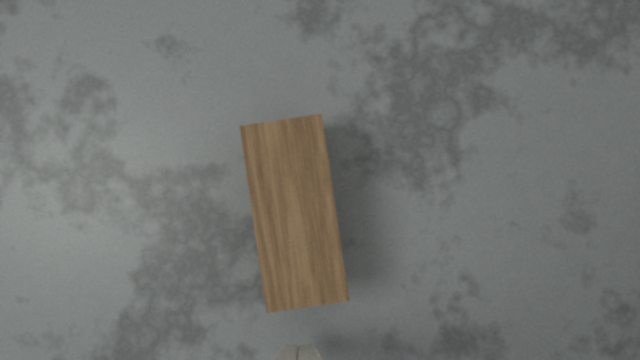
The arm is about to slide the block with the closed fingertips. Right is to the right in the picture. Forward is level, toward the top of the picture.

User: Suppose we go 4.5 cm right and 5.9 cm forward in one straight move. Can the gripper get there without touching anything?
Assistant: No
